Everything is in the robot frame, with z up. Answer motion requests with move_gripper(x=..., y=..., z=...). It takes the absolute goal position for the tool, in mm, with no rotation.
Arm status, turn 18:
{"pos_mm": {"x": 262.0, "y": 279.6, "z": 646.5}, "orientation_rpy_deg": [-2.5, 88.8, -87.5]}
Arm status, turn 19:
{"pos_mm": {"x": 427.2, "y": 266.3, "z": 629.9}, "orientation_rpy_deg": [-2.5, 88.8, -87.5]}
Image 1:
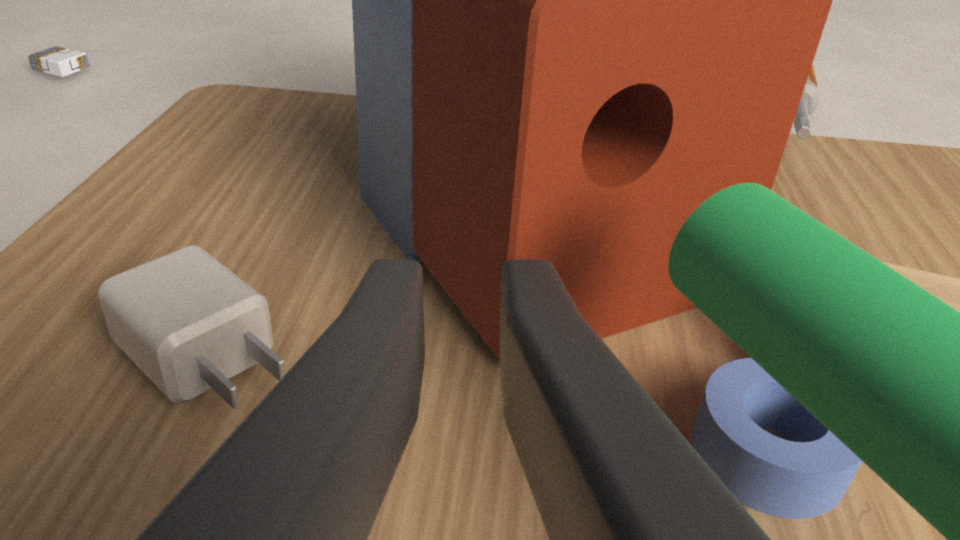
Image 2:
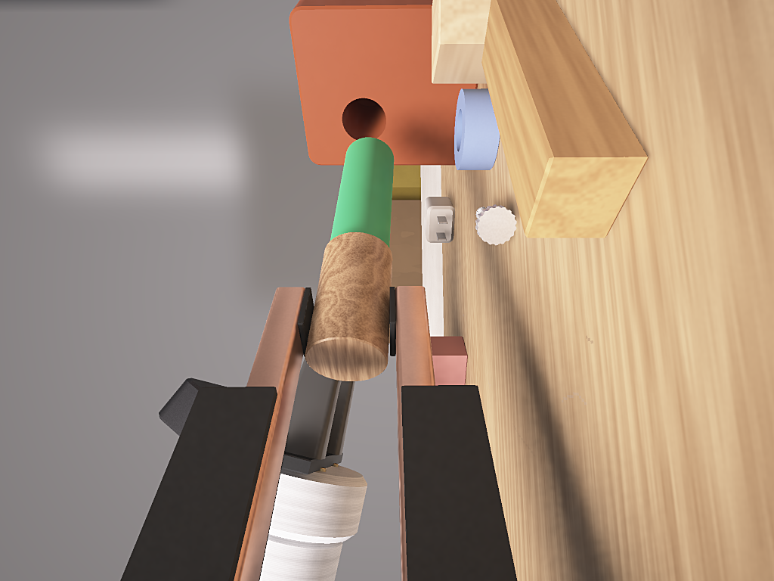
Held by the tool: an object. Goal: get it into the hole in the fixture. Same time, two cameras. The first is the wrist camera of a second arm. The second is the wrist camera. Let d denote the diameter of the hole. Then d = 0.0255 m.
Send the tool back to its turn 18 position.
move_gripper(x=262.0, y=279.6, z=646.5)
